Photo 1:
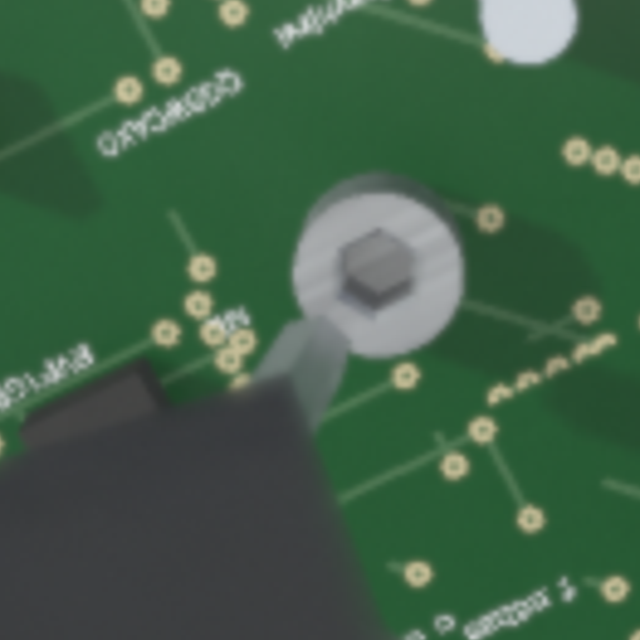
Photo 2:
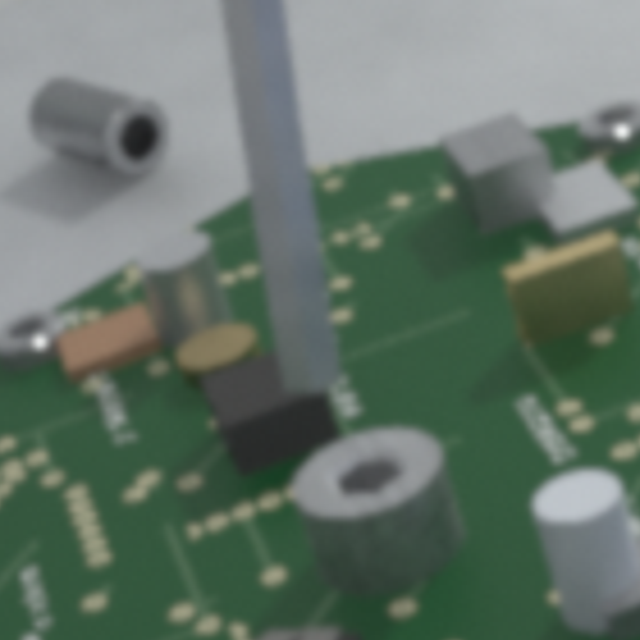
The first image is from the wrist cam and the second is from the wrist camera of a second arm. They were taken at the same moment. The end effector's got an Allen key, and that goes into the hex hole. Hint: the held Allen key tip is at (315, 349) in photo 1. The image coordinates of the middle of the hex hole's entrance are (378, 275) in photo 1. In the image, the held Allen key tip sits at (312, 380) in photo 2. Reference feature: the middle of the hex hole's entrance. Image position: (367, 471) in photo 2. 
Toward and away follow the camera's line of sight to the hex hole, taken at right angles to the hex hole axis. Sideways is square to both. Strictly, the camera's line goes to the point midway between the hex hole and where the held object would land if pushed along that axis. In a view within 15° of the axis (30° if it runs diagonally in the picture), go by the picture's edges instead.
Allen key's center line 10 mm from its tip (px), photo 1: (298, 378)
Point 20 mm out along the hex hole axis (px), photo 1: (369, 358)
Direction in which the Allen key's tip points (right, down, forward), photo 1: [0.05, -0.12, 0.99]
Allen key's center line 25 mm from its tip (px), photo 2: (258, 40)
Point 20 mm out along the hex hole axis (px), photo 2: (292, 215)
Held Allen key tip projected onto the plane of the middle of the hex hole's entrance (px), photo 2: (332, 447)
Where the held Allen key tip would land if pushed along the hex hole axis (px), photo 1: (319, 326)
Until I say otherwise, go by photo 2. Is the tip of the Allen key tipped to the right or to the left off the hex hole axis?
Left
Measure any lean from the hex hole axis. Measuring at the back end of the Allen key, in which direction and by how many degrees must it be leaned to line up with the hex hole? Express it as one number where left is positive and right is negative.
+6°
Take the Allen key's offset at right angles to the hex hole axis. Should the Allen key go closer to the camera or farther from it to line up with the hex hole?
Closer
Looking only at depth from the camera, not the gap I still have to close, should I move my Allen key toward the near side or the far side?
Toward the near side.
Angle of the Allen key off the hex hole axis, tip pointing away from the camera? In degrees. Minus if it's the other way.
-1
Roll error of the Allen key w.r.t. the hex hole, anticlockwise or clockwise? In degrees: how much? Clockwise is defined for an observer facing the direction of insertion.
Clockwise, 11°
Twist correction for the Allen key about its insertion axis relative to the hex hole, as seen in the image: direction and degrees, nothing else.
counterclockwise 11°
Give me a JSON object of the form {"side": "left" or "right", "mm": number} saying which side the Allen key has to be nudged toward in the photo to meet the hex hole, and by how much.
{"side": "right", "mm": 2}
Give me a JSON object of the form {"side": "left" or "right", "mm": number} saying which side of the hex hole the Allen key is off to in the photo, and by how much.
{"side": "left", "mm": 2}
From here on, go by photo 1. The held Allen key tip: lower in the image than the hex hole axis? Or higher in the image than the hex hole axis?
Lower
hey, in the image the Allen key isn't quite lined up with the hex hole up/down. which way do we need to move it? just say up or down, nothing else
up
